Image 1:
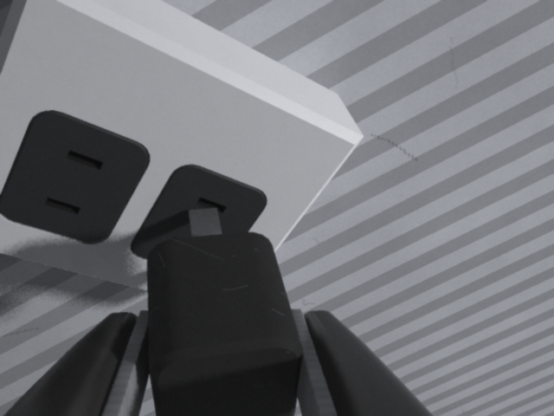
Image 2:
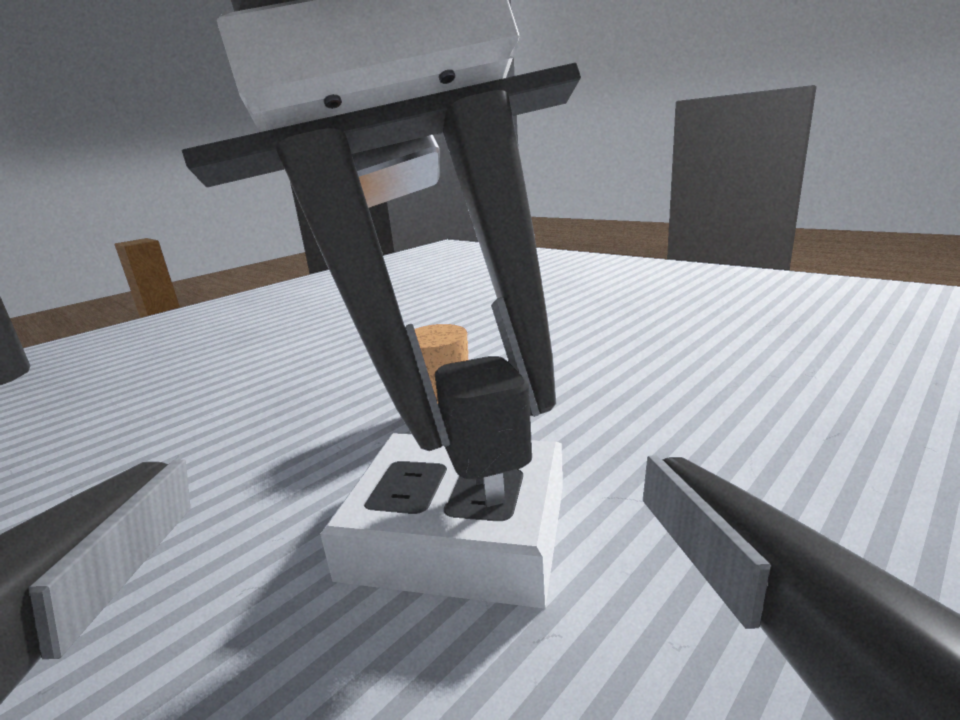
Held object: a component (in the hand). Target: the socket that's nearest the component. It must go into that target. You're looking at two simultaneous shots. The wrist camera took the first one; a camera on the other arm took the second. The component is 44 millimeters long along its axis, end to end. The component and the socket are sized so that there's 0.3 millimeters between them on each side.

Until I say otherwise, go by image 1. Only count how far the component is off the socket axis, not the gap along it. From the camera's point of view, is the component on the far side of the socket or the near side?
The far side
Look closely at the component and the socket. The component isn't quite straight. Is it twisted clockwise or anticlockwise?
anticlockwise
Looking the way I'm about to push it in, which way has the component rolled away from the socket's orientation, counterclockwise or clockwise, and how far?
Counterclockwise, 29°.
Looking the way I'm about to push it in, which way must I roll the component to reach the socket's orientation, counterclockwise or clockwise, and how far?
Clockwise, 29°.
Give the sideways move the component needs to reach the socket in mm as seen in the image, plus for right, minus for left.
-1 mm
